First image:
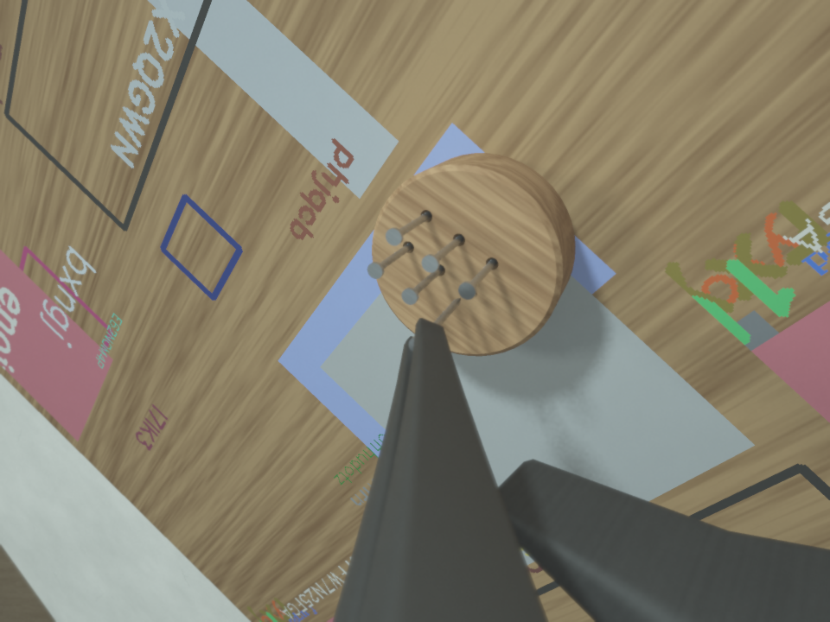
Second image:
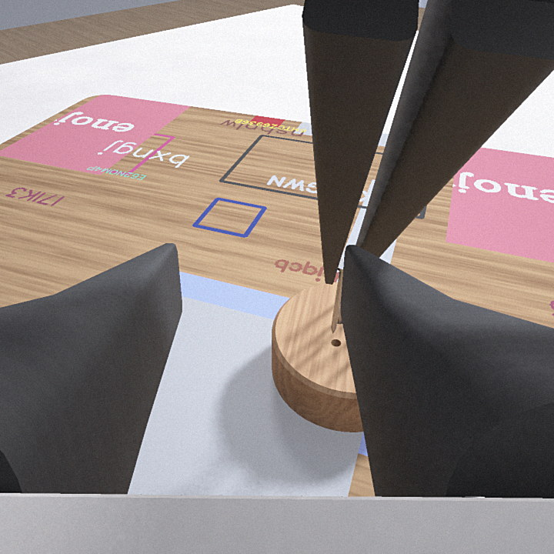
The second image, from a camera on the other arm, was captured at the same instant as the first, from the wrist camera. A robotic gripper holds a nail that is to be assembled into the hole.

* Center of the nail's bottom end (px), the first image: [460, 298]
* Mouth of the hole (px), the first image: [471, 293]
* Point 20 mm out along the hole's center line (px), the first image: [443, 324]
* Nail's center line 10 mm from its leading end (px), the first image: [447, 312]
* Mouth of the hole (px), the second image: [336, 342]
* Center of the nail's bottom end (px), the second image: [332, 333]
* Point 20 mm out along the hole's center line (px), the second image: [341, 298]
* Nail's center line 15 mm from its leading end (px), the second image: [337, 300]
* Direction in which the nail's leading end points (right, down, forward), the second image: [-0.03, 0.75, 0.66]
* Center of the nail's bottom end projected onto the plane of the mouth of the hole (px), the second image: [332, 339]
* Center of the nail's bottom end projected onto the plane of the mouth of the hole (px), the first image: [463, 294]

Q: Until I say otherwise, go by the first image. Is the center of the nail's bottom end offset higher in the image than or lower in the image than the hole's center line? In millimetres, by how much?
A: 1 mm lower

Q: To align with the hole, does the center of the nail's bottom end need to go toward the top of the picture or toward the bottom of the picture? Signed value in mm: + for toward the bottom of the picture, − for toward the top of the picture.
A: -1

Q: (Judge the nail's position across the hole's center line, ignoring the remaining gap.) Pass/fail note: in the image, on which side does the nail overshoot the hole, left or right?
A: Left

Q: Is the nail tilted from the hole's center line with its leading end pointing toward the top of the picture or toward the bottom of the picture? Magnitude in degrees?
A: 1.0° down

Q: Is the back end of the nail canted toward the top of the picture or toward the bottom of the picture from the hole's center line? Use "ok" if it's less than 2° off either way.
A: ok

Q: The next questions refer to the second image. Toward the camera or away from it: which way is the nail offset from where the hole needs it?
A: Away

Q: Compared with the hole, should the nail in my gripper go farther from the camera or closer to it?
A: It should go closer to the camera.
